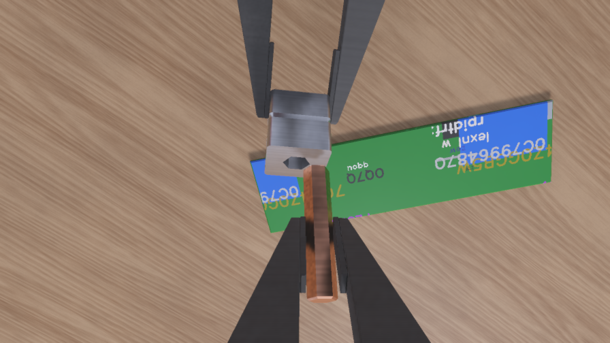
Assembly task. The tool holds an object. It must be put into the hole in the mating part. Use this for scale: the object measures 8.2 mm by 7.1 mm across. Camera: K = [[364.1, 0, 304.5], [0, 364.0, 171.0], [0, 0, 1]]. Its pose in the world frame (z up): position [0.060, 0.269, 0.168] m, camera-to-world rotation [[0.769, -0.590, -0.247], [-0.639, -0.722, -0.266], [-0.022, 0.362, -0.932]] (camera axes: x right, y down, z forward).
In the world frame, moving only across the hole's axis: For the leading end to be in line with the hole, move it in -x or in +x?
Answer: -x
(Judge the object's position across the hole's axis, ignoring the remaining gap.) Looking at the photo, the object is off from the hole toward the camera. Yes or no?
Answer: Yes
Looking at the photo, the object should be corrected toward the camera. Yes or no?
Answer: No
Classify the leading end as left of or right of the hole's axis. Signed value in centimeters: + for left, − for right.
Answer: -0.63
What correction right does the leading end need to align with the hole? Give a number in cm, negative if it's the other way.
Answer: -0.63
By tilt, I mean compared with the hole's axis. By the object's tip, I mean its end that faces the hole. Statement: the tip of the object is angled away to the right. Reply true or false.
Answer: false
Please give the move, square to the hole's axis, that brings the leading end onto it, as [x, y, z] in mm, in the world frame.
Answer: [-7.2, 1.2, -3.0]
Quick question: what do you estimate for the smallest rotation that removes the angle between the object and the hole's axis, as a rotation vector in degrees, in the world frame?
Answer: [-1, -1, -1]
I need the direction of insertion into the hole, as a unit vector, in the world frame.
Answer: [0.40, 0.50, -0.77]
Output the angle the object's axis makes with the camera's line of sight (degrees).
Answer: 61.1°
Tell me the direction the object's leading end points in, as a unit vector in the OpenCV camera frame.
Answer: [-0.03, -0.88, 0.48]
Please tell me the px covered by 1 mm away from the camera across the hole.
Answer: 1.5
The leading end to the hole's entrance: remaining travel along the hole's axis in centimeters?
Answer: 0.51 cm
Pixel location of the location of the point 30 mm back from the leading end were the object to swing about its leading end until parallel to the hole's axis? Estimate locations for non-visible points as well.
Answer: (317, 266)
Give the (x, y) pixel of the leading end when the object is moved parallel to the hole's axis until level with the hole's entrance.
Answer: (316, 155)
